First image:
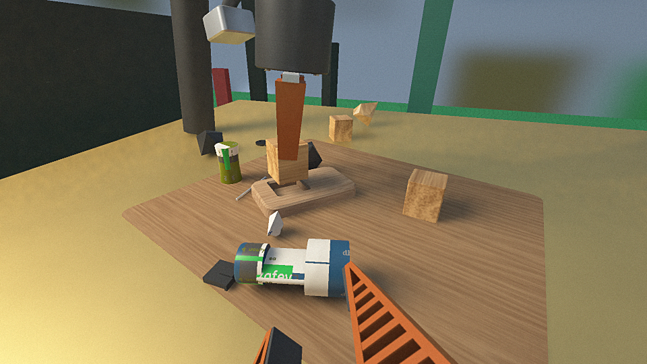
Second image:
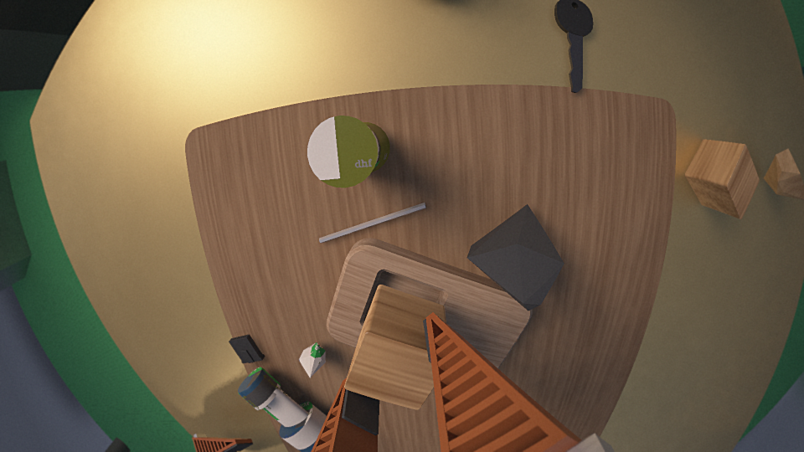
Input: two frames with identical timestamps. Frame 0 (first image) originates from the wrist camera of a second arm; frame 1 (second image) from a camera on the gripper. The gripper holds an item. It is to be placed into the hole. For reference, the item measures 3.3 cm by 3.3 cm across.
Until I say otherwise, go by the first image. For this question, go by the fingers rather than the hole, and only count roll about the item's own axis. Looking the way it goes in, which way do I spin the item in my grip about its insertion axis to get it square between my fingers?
Clockwise
